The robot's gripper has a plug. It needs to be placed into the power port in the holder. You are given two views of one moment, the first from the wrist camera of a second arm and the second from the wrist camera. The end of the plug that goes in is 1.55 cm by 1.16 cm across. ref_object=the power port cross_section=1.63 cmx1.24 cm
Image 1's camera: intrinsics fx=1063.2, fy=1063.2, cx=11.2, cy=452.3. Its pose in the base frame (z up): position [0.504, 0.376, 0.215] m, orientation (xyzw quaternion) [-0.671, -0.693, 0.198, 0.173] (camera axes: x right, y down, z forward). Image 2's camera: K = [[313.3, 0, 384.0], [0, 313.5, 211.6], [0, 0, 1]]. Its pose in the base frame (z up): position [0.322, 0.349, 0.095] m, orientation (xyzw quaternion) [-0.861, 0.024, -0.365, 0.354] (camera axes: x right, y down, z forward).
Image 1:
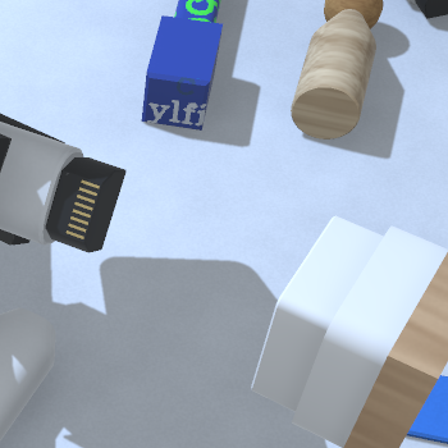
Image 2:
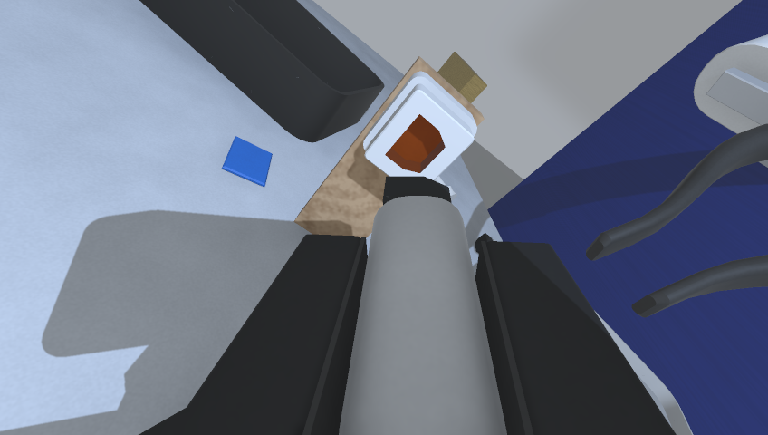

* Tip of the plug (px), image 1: (104, 212)
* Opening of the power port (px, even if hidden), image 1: (290, 305)
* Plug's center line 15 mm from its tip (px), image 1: (32, 186)
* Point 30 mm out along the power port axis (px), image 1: (140, 236)
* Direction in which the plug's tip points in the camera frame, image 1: [0.88, 0.38, -0.29]
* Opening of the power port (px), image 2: (417, 148)
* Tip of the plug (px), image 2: (417, 209)
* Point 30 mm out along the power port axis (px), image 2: (413, 196)
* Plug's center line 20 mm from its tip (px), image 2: (418, 289)
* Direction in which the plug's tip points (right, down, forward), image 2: [0.07, -0.59, 0.80]
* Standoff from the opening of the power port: 38 mm
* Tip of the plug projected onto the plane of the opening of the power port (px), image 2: (420, 143)
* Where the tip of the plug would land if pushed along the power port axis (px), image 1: (293, 298)
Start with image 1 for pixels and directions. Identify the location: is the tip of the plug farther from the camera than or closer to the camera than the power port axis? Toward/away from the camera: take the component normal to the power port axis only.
Closer
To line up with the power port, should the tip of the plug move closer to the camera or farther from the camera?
Farther
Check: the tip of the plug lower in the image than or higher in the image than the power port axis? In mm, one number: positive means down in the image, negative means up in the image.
-1
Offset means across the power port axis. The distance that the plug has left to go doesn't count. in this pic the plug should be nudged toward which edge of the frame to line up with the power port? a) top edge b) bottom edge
b
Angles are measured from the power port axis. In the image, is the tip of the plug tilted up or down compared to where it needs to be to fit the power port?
up
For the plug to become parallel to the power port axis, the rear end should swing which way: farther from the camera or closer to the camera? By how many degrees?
2° farther
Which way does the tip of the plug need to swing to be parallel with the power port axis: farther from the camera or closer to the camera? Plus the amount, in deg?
2° closer
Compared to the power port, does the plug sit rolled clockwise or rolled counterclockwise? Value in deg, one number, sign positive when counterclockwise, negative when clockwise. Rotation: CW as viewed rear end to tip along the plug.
40
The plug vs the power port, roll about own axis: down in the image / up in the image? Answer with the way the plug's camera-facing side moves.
Up
